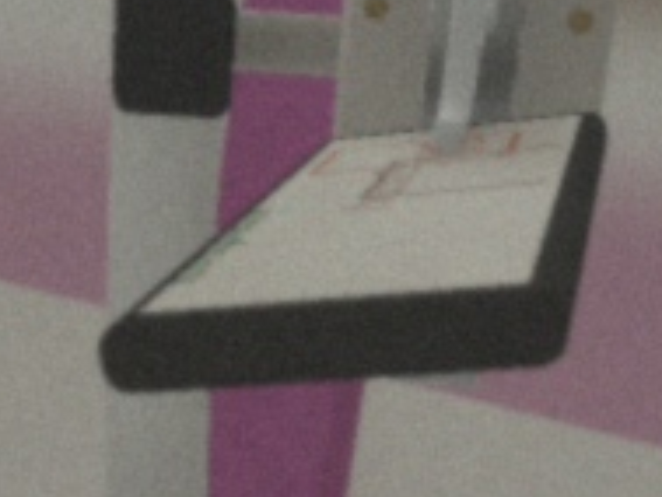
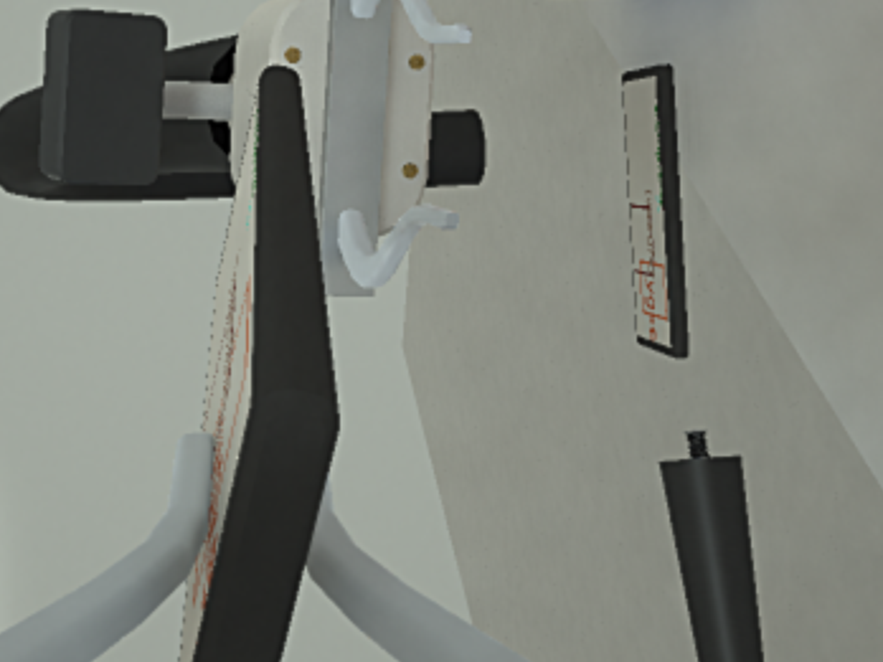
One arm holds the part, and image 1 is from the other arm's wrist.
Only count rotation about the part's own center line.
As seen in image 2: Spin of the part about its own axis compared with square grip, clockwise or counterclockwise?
Clockwise

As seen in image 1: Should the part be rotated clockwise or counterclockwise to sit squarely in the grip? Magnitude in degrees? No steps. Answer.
Clockwise, 11 degrees

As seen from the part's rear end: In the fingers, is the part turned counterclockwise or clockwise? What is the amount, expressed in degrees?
Clockwise, 11 degrees

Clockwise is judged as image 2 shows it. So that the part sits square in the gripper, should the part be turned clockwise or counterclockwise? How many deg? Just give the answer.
Counterclockwise, 11 degrees
